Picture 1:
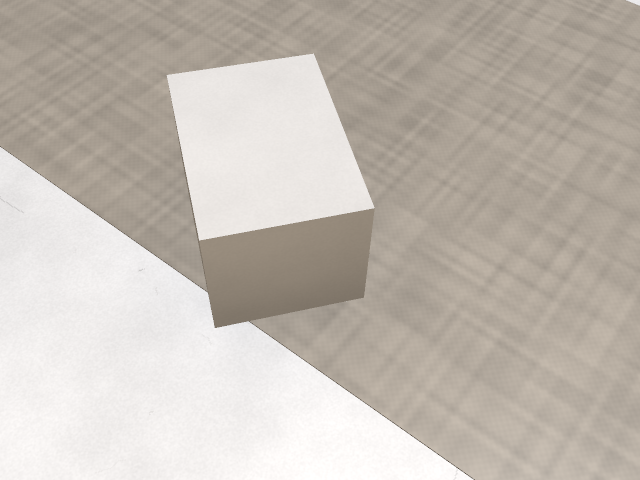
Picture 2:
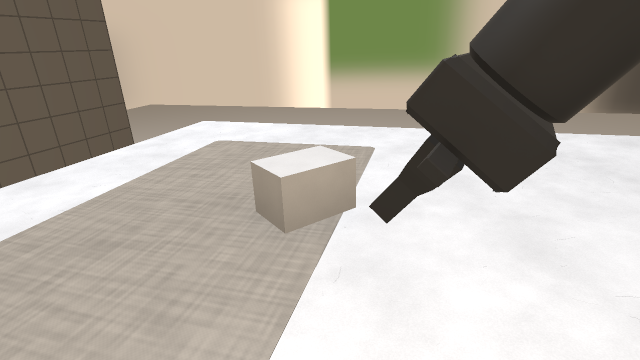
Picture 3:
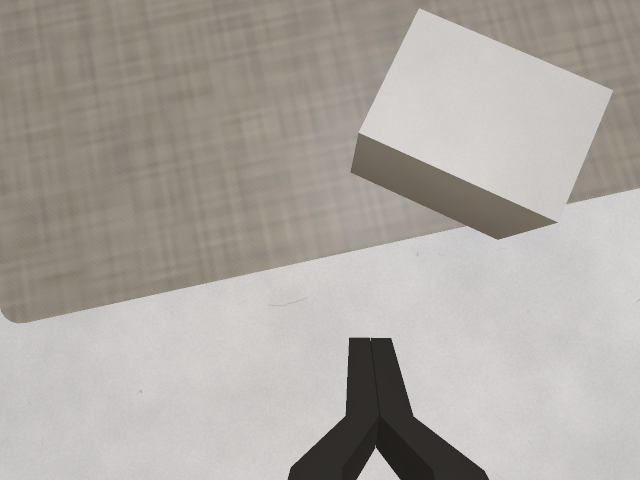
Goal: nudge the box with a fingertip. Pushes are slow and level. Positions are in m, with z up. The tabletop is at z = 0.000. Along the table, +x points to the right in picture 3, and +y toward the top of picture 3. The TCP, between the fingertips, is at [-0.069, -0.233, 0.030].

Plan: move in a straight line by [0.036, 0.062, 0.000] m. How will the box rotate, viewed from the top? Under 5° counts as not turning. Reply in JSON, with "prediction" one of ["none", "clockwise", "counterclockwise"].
{"prediction": "counterclockwise"}
